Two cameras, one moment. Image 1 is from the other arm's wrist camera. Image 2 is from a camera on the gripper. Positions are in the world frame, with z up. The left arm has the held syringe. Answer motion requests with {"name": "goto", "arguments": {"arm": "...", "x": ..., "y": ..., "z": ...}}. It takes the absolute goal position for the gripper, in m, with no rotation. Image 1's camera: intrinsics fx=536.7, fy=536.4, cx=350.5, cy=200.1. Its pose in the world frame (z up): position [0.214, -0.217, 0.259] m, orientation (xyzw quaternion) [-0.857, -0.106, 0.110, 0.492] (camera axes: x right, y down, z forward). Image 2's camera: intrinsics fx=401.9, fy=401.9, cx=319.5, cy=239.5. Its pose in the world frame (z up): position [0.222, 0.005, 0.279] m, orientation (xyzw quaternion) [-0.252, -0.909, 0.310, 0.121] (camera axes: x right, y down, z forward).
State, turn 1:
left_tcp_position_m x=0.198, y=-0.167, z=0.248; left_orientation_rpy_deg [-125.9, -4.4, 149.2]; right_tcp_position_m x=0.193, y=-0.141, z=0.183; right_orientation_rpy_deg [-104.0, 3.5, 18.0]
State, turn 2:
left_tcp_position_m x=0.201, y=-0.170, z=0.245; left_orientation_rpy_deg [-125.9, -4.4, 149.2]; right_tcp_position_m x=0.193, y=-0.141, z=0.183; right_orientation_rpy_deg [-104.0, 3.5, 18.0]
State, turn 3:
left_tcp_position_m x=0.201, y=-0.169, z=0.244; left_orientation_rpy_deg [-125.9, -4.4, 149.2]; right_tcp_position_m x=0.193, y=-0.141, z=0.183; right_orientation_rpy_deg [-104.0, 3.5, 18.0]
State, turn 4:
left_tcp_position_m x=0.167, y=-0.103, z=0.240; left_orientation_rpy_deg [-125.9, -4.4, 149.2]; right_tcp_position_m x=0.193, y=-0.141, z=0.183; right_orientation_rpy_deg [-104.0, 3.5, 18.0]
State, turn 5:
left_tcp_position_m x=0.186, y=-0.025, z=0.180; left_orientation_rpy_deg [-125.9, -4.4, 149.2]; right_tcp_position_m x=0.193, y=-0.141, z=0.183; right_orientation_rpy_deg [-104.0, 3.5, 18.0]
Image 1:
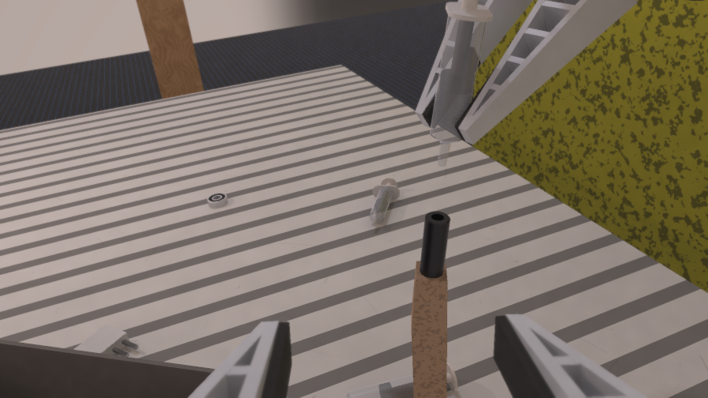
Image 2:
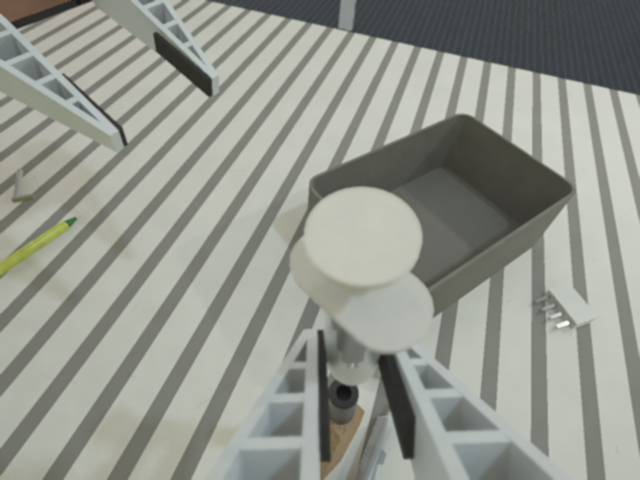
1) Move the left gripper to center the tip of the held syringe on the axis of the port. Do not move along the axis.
{"name": "goto", "arguments": {"arm": "left", "x": 0.187, "y": -0.026, "z": 0.180}}
